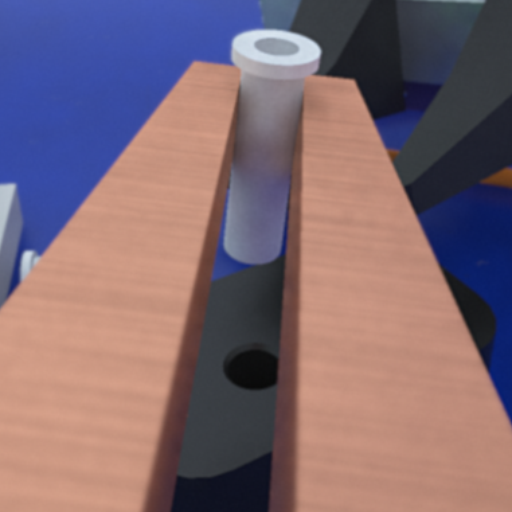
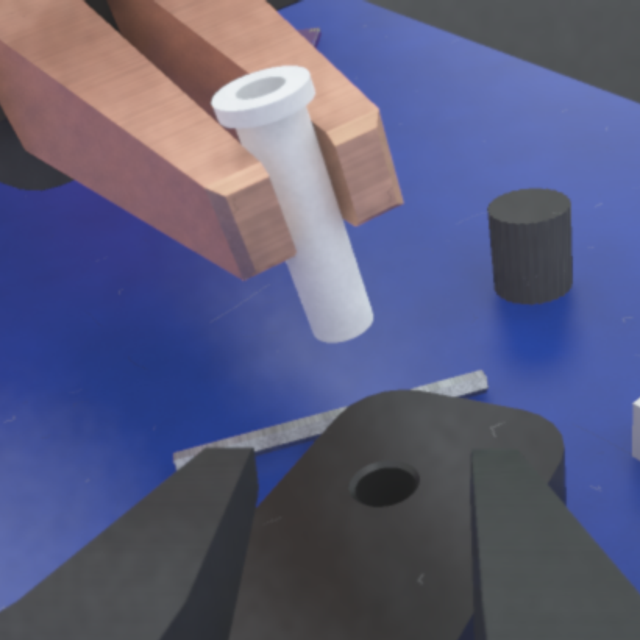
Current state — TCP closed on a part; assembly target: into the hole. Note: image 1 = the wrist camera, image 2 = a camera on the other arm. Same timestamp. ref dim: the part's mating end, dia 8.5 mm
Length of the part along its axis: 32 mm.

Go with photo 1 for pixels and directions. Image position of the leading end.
(252, 246)

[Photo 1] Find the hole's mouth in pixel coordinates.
(255, 365)

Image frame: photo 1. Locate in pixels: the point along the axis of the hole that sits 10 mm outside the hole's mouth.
(253, 320)

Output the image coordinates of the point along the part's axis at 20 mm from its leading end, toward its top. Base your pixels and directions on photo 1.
(266, 129)

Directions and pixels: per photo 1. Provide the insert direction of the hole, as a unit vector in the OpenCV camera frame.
[0.04, 0.88, 0.47]

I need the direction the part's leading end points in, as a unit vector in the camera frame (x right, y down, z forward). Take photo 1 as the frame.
[-0.08, 0.88, 0.48]

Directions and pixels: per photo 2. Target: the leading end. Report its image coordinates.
(343, 323)

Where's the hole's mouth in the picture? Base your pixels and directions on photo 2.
(384, 483)

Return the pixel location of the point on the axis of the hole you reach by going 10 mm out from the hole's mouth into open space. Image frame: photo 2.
(373, 431)

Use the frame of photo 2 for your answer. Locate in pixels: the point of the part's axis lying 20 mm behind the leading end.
(295, 188)

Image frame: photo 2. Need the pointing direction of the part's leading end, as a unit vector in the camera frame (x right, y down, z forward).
[0.21, 0.71, 0.67]

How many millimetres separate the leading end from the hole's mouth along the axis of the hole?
26.8 mm

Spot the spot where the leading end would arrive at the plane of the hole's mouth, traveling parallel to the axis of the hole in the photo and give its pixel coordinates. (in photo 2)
(374, 474)

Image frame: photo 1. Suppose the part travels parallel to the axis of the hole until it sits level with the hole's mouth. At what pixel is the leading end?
(255, 378)

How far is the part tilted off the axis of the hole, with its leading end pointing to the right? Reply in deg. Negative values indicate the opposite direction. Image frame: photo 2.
6

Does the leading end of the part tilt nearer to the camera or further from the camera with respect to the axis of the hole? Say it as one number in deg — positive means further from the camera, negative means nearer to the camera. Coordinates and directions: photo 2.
2

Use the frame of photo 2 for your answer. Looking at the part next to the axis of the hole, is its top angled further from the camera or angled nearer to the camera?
Nearer

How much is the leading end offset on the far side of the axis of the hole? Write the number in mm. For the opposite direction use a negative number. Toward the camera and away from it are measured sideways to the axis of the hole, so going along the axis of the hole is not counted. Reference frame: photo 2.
2.5

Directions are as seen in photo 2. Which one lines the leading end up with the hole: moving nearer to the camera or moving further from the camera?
Nearer

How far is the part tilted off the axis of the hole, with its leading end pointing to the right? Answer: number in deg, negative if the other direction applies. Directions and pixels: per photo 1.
-7

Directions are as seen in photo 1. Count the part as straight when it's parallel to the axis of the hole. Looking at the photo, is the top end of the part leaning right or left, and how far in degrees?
Right, 7°

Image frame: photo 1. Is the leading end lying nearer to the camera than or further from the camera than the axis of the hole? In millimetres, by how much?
2.8 mm nearer

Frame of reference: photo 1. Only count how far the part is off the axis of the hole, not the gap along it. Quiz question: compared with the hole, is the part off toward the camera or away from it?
Toward it
